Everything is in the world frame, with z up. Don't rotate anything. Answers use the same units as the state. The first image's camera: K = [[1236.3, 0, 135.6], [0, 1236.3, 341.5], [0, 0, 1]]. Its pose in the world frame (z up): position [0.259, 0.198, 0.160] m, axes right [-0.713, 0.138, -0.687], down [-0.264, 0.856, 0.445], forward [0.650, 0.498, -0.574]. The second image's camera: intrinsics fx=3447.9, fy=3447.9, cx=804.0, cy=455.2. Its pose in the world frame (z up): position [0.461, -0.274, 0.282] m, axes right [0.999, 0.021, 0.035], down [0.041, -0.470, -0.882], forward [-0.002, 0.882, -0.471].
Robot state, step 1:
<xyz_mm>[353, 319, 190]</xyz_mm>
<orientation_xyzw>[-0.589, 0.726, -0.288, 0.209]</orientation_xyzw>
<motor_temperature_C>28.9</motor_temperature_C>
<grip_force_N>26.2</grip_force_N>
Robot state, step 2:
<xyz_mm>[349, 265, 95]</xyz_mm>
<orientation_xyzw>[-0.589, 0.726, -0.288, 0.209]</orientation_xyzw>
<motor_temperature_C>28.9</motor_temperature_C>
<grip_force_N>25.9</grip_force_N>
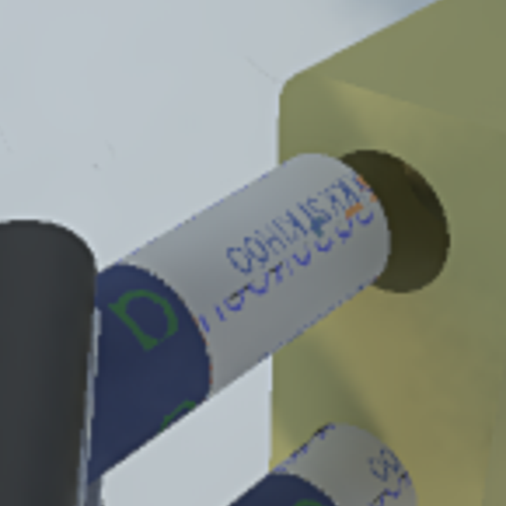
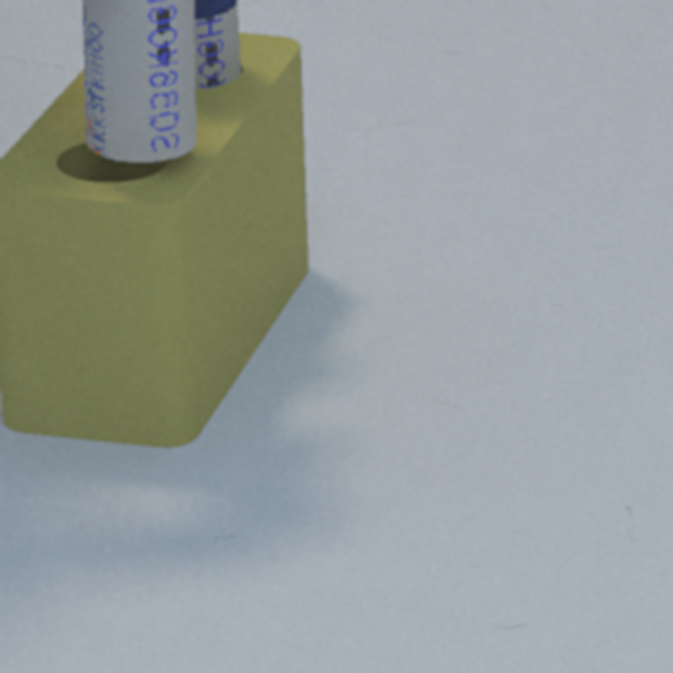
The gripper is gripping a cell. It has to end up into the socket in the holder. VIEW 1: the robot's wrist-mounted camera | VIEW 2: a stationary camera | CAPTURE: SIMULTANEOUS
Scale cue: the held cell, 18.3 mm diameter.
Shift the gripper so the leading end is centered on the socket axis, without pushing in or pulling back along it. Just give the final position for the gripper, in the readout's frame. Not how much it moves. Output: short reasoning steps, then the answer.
Now at [349, 265, 95]
Move by [-5, 1, 0]
x: 349 - 5 = 344
y: 265 + 1 = 266
z: 95 + 0 = 95
Final answer: [344, 266, 95]
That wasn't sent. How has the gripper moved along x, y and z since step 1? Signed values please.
[-4, -54, -95]
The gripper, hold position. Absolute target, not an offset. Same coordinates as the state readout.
[349, 265, 95]
